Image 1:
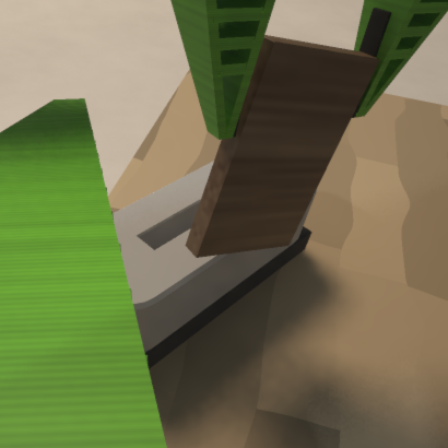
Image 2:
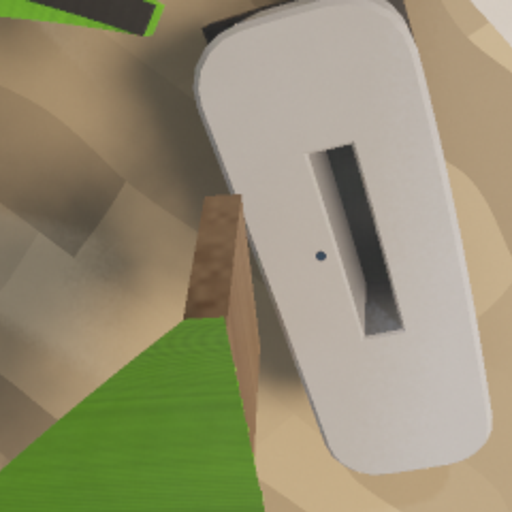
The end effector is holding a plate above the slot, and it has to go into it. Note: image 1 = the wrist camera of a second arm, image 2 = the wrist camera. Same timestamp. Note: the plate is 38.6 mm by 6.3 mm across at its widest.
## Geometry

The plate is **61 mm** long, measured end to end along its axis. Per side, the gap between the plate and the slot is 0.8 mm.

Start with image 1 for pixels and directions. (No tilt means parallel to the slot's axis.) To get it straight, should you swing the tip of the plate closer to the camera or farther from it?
farther
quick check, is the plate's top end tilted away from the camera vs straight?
yes
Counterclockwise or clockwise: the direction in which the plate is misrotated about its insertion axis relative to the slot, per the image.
clockwise
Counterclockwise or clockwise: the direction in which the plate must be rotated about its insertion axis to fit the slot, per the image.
counterclockwise
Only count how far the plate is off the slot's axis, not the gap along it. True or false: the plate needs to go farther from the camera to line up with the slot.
True
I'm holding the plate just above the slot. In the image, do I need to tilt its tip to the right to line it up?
Yes
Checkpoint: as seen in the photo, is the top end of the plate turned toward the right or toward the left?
right
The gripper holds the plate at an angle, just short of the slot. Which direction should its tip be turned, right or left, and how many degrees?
Right, 7 degrees
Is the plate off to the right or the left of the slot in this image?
The right
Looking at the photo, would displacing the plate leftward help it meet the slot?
Yes
